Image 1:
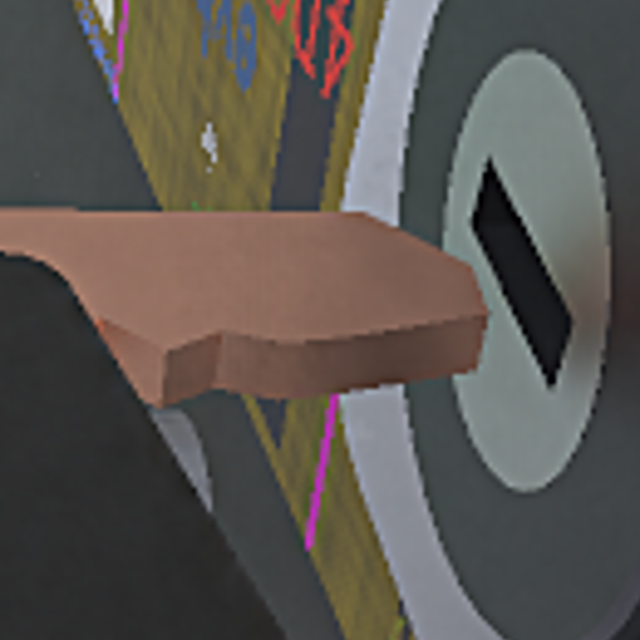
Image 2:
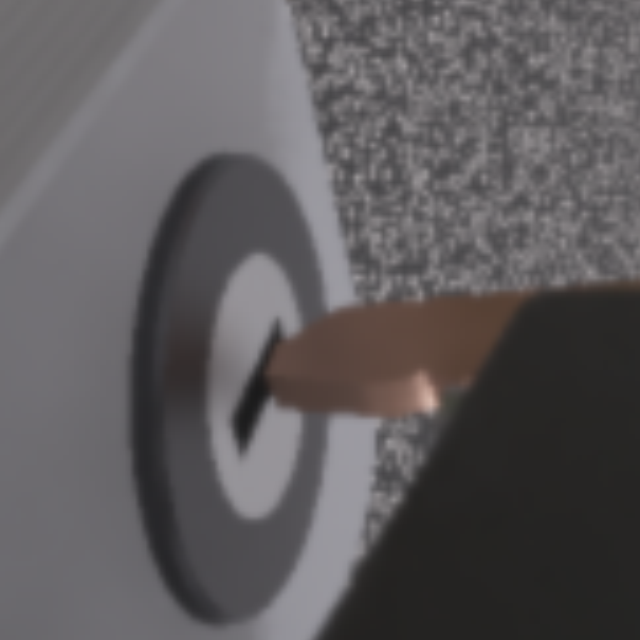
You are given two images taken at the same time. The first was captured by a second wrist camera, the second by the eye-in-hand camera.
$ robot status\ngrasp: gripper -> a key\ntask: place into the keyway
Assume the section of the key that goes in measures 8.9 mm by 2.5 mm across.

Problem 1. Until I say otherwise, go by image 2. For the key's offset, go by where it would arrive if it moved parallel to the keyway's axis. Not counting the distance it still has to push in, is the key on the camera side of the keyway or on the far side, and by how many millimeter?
On the camera side, 1.6 mm.
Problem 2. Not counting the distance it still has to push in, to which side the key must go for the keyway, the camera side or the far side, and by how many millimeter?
To the far side, 1.6 mm.
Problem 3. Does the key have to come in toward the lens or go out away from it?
out
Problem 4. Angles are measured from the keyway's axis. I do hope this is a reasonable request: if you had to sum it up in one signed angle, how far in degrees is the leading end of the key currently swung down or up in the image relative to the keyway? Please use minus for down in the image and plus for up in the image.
-4.8°
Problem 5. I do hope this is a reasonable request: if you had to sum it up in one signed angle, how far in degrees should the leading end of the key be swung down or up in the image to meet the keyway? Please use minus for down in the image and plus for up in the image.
+4.8°
